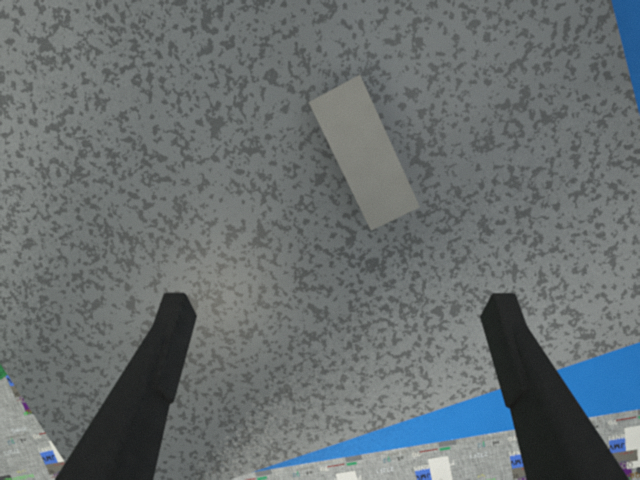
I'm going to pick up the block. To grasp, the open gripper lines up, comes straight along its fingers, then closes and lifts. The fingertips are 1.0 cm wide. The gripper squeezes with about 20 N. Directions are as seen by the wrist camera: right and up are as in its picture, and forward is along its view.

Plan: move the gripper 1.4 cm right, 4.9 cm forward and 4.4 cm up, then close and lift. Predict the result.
The fingers miss it, and close on air.

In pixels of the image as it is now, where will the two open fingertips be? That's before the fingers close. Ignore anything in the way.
[261, 183] and [469, 181]

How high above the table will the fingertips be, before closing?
3.4 cm

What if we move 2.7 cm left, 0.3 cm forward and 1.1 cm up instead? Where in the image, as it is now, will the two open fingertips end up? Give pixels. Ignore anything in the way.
[110, 269] and [393, 268]

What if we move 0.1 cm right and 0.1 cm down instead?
[195, 307] and [488, 308]
